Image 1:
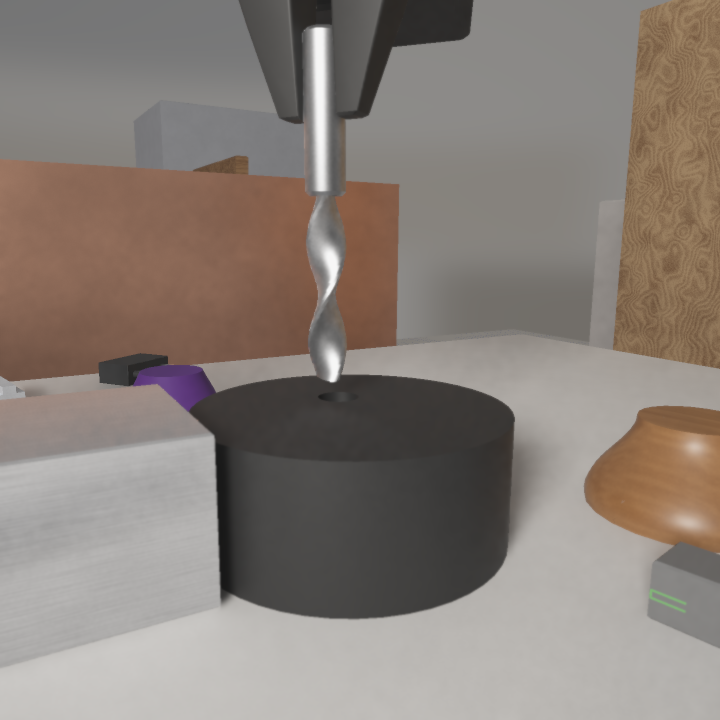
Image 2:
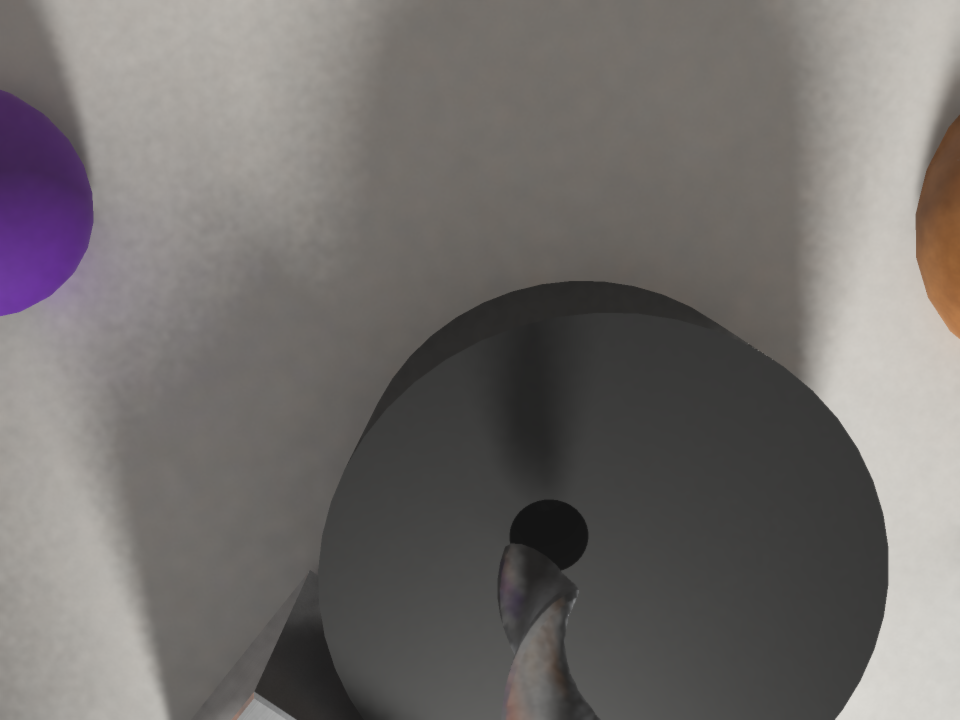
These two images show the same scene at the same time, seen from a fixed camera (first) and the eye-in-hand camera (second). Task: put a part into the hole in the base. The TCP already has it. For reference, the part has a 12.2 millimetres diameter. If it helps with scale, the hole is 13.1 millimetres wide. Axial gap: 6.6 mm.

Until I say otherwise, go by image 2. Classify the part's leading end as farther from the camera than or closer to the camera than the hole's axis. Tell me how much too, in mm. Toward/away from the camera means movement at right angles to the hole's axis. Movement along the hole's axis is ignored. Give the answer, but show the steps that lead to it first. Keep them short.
Image 2: leading end at (535, 568), hole at (548, 536)
Image 1: leading end at (327, 377), hole at (338, 396)
Let g be the gap along the axis, d the offset away from image 2's camera, and s the offset to the right in image 2
s ≈ -2.9 mm
In image 2 it looks 4.5 mm out along the axis: 0.43 g + 0.9 d + 0.02 s = 4.5
In image 1 it looks 6.1 mm out along the axis: 0.97 g - 0.23 d - 0.07 s = 6.1
Solving: g = 6.5 mm, d = 1.9 mm
Answer: 1.9 mm farther
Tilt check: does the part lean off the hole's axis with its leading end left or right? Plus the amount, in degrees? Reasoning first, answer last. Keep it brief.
Leading end at (535, 568)
30 mm back along its center line: (549, 691)
If it were straight, that would be at (548, 684)
The difference has a component of 0.5 px right
At about 8.21 px/mm, that's 0.5 / 8.21 = 0.1 mm
Its rear end leans asin(0.1 / 30) = 0° that way
Answer: 0°
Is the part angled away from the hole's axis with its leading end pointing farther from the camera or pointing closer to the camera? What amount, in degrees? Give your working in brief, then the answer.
Leading end at (535, 568)
30 mm back along its center line: (549, 691)
If it were straight, that would be at (548, 684)
The difference has a component of 7.7 px farther from the camera
At about 7.28 px/mm, that's 7.7 / 7.28 = 1.1 mm
Its rear end leans asin(1.1 / 30) = 2° that way, so its leading end points closer to the camera
Answer: 2° closer
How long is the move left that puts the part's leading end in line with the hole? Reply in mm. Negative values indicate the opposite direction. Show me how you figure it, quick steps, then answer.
Leading end at (535, 568), hole at (548, 536)
Gap along the axis ≈ 6.6 mm
Pushed straight in, it lands at (533, 549)
Its miss has a component of 17.5 px left
Scale that way ≈ 6.06 px/mm
Offset = 17.5 / 6.06 = 2.9 mm
Answer: -2.9
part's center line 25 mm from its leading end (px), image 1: (326, 298)
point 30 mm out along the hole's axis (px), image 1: (338, 302)
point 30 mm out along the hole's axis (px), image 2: (565, 637)
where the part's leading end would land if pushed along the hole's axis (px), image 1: (327, 397)
